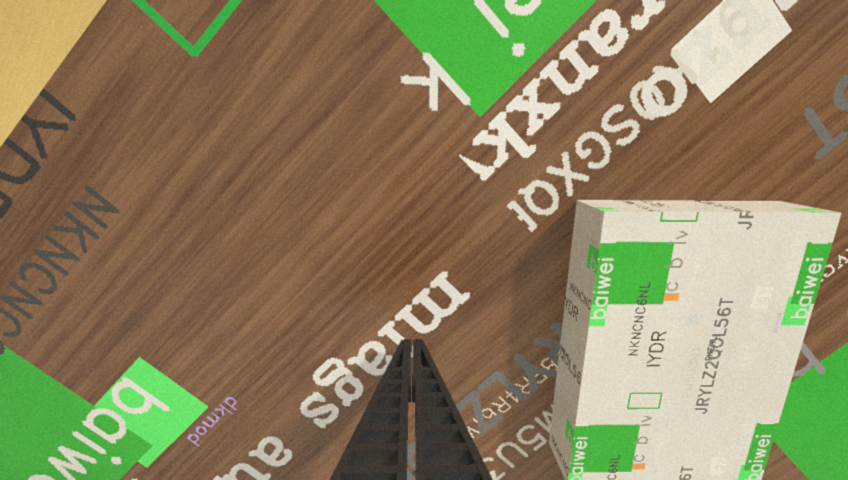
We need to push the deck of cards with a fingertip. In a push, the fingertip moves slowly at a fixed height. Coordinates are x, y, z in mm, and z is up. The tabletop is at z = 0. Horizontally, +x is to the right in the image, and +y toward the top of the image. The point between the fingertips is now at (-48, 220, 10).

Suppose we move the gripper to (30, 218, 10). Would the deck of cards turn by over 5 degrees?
No.

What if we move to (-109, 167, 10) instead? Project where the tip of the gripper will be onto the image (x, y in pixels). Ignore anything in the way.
(244, 479)

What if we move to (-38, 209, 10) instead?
(440, 376)
